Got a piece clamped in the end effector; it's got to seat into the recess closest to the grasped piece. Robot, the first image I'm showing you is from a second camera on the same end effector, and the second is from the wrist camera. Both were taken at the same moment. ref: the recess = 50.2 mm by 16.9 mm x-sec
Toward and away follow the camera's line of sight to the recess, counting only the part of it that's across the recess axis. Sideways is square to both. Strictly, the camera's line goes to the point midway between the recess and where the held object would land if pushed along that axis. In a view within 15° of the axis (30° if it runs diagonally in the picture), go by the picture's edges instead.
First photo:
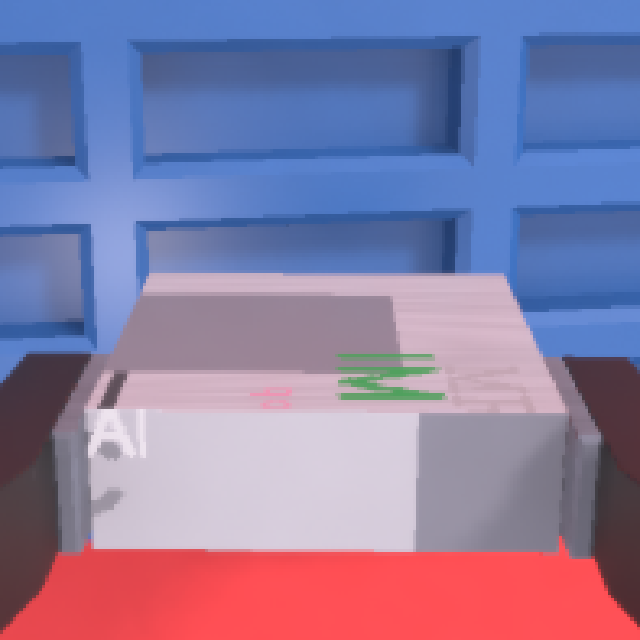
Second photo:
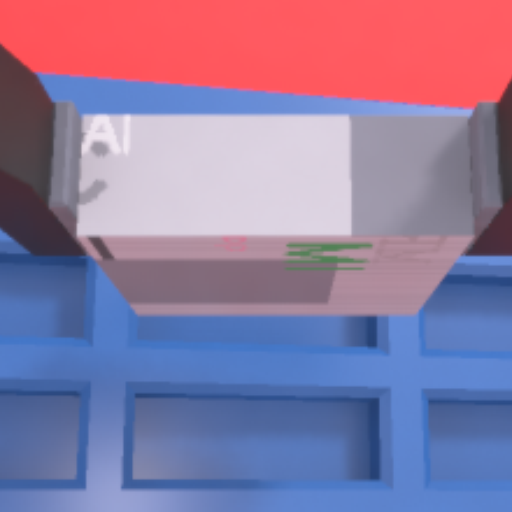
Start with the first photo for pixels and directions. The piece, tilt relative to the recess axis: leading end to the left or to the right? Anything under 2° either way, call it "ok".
Right
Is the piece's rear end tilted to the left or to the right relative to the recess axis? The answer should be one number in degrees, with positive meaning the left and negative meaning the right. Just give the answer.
9
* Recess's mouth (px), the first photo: (307, 278)
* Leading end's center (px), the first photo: (326, 327)
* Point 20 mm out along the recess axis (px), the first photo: (329, 317)
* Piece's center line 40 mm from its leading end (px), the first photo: (325, 450)
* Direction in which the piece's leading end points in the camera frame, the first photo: [0.02, -0.30, 0.95]
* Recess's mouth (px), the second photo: (262, 301)
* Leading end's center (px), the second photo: (276, 271)
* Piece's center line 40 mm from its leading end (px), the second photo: (275, 195)
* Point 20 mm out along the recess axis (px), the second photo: (279, 277)
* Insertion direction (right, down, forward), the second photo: [-0.18, 0.22, 0.96]
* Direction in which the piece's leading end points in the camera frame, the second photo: [0.00, 0.22, 0.98]
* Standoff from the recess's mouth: 24 mm
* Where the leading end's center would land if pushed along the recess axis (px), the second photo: (256, 301)
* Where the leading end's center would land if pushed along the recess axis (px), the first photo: (299, 278)
